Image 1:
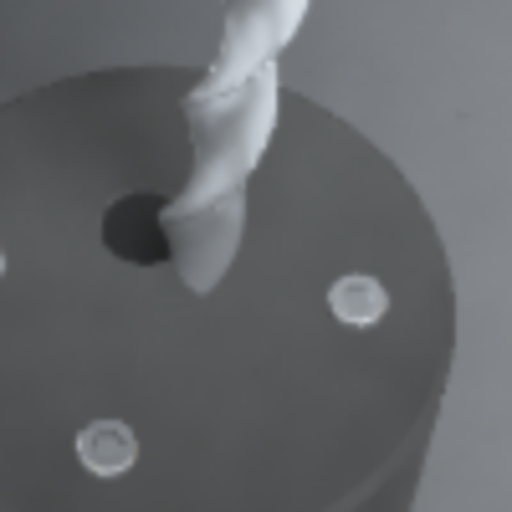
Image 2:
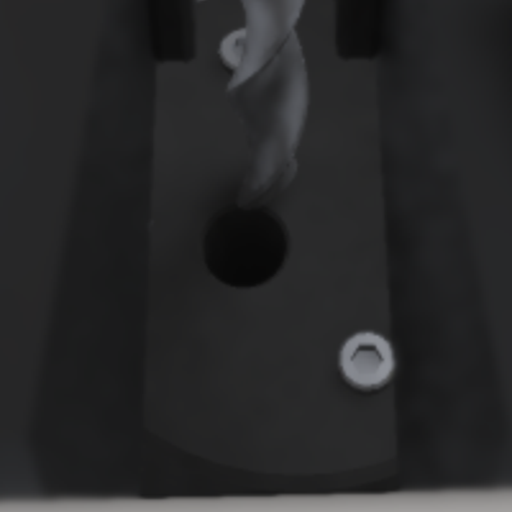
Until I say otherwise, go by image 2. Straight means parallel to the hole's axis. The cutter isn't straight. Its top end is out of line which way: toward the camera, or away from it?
away
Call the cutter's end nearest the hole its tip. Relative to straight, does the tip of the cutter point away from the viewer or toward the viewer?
toward
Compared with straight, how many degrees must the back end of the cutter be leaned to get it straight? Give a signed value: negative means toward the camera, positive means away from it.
-6°
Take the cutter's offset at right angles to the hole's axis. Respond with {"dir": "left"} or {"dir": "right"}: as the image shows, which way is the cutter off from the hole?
{"dir": "right"}
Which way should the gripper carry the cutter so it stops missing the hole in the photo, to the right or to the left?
It should carry it to the left.
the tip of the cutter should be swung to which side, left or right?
right
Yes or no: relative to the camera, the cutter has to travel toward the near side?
Yes
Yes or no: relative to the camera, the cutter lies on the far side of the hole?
Yes
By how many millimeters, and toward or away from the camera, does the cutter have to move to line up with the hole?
5 mm toward the camera.
